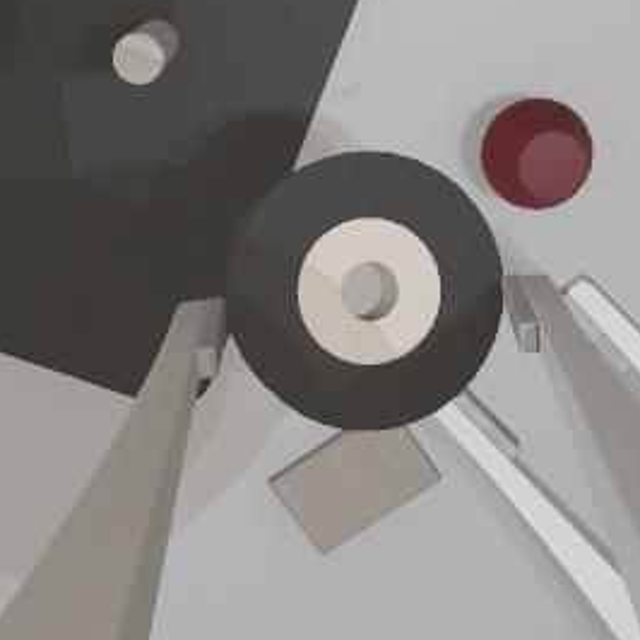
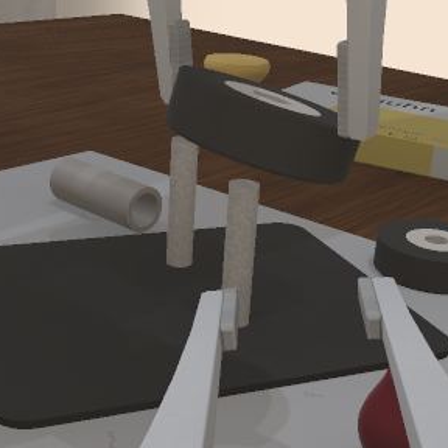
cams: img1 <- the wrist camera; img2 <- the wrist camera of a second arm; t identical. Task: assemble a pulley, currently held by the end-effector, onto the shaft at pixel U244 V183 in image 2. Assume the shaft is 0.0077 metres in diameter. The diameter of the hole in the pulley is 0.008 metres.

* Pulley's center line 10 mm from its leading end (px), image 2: (271, 101)
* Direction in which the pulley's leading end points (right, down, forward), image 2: [-0.32, 0.91, 0.27]
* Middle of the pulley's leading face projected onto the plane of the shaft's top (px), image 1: (343, 252)
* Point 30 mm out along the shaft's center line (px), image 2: (253, 63)
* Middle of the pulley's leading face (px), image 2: (255, 150)
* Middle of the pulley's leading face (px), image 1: (354, 288)
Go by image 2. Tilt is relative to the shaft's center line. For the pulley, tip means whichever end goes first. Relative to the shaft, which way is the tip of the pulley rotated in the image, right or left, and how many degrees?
Left, 14 degrees
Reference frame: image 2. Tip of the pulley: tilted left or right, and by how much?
Left by 14°
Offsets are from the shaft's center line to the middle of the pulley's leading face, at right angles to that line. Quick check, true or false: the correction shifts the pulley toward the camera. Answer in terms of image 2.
False
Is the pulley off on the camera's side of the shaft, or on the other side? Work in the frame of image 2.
the camera's side
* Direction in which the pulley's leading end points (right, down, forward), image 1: [-0.18, -0.02, 0.98]
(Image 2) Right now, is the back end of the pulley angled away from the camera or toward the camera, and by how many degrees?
Away from the camera, 5 degrees
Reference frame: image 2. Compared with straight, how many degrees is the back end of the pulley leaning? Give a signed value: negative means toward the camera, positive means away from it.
+5°
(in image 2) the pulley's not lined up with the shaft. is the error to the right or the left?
to the right
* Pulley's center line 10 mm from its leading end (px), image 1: (368, 291)
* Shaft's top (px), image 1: (138, 58)
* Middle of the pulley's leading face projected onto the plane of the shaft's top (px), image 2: (247, 248)
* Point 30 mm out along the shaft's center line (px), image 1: (116, 78)
